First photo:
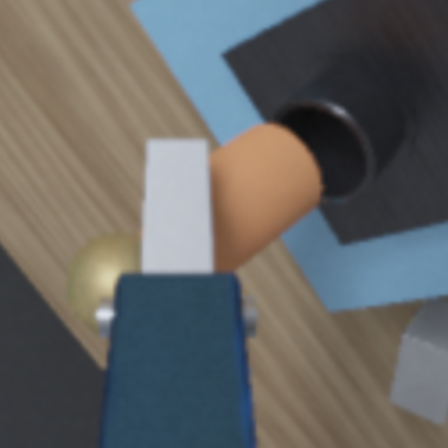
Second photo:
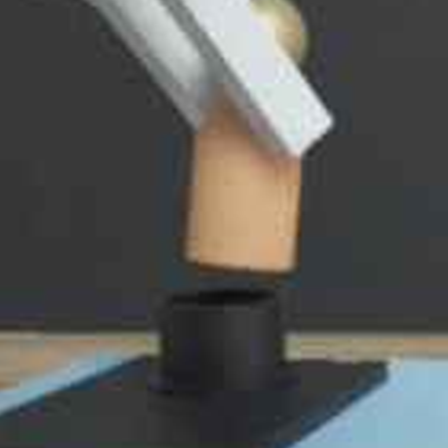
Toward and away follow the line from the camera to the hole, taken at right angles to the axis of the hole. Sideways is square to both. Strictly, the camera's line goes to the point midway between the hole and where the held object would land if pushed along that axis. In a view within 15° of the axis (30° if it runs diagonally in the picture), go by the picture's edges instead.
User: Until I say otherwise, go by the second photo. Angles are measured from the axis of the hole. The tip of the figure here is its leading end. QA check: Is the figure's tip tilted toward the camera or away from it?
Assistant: The tip is tilted 3.2° toward the camera.
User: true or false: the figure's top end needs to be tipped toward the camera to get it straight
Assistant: true
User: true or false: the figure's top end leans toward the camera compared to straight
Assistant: false
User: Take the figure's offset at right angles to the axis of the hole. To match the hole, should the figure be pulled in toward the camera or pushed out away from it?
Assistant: Pulled in
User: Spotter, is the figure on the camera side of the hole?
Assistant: No
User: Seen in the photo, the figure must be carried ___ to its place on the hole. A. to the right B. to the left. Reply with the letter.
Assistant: B
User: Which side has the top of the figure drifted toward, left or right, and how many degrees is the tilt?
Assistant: Right, 7.9°
